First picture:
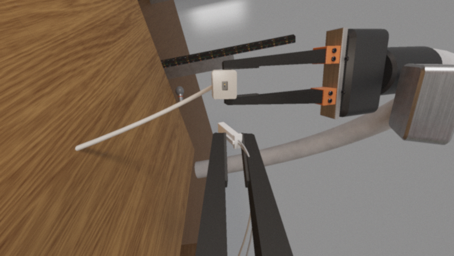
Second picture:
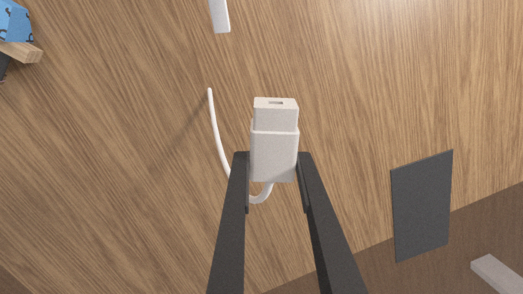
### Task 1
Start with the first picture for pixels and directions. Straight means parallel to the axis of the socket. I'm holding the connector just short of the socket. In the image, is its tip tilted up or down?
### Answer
Up

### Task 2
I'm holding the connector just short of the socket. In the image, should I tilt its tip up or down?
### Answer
Down

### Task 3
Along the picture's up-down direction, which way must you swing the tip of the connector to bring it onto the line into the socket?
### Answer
Downward

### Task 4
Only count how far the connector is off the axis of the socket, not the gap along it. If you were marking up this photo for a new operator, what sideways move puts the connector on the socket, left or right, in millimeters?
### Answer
Right, 4 mm

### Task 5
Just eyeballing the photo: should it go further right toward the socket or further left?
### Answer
It should go further right.

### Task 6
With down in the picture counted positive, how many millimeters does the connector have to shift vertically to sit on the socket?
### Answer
-26 mm

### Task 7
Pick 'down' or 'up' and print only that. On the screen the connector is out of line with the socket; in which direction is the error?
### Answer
down

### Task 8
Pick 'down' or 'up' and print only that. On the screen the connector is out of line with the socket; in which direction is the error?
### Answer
down

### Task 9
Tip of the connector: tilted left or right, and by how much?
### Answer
Left by 22°

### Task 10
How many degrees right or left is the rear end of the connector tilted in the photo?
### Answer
22° right.

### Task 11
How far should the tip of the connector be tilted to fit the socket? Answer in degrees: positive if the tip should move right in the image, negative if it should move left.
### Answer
+22°
